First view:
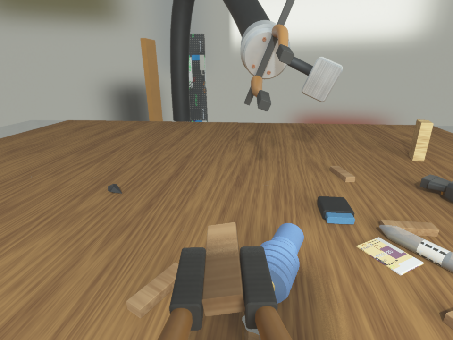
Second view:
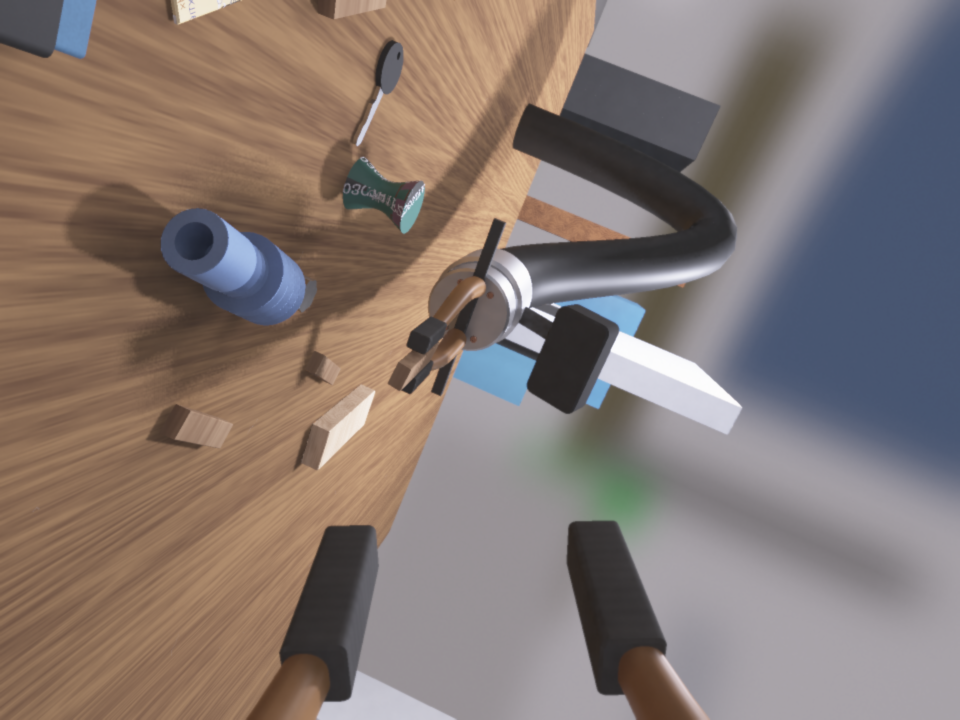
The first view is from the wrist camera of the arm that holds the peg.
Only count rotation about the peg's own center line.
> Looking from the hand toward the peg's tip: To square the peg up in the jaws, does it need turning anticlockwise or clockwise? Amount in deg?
8° clockwise
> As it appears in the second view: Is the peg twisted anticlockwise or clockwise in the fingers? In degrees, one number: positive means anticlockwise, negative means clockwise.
-8
